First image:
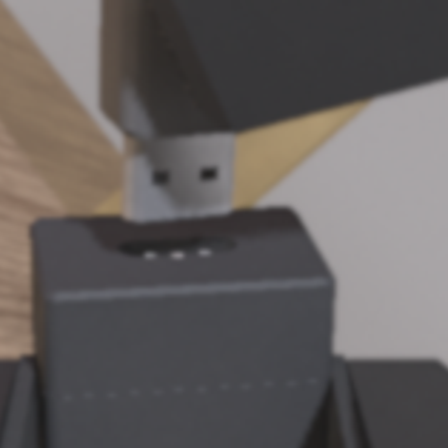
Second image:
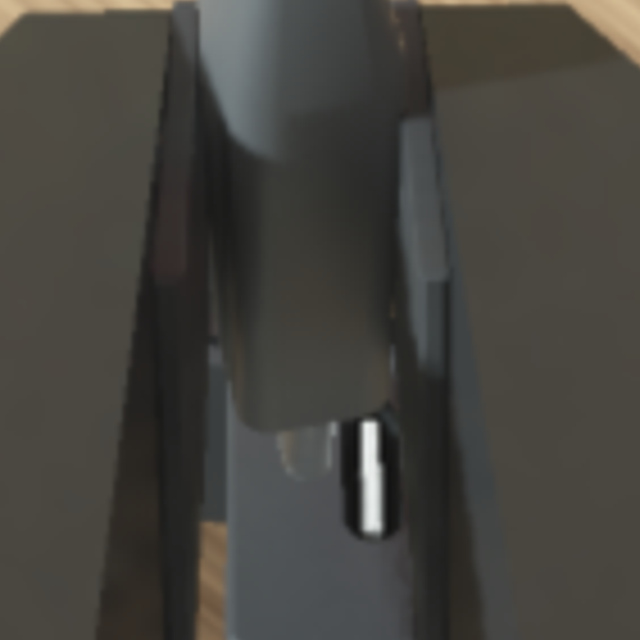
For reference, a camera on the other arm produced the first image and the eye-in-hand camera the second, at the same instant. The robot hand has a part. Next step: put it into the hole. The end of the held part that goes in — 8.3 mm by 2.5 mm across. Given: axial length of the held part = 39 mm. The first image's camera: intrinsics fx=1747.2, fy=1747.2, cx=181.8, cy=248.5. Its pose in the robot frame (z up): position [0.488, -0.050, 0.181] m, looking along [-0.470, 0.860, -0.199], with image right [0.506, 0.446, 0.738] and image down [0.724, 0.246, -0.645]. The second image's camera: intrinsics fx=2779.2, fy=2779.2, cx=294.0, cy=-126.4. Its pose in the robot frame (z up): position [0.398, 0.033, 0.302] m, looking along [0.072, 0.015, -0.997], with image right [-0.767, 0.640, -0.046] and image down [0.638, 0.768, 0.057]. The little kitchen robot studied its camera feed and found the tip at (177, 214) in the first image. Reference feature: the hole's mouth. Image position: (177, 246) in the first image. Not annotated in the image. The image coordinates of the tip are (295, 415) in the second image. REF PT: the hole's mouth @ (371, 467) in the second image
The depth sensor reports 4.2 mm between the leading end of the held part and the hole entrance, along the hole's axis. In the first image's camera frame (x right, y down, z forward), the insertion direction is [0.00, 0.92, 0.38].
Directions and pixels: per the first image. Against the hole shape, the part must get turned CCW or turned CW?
CW
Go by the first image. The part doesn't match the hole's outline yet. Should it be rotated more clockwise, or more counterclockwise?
It should be rotated more clockwise.
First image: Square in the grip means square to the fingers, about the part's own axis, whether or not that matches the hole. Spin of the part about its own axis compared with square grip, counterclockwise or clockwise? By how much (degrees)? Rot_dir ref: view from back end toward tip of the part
12° counterclockwise
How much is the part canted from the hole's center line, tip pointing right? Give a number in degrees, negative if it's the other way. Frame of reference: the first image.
-2
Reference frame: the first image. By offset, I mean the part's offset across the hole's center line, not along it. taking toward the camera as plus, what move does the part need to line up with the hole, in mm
-4.0 mm
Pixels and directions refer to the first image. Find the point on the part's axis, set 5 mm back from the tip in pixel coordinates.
(179, 147)
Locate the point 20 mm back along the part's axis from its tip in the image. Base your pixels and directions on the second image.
(298, 189)
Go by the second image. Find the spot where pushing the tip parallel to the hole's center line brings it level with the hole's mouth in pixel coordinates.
(296, 458)
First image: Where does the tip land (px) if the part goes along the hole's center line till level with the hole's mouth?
(177, 267)
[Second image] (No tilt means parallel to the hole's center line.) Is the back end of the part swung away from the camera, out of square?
No
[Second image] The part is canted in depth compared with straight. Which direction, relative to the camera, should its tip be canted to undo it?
Toward the camera
